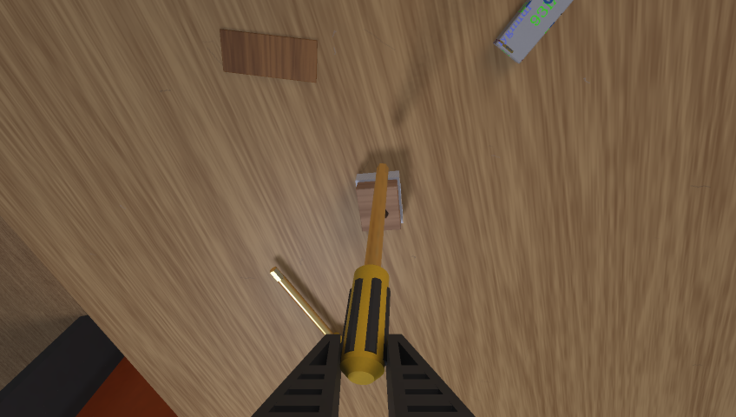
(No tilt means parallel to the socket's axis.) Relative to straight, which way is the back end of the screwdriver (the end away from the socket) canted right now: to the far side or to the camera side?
Far side
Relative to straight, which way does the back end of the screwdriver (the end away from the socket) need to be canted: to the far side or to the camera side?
Camera side
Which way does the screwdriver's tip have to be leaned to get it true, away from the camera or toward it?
Away
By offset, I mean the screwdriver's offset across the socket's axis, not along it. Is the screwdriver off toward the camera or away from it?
toward
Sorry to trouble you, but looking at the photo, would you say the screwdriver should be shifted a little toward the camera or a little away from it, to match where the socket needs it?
away
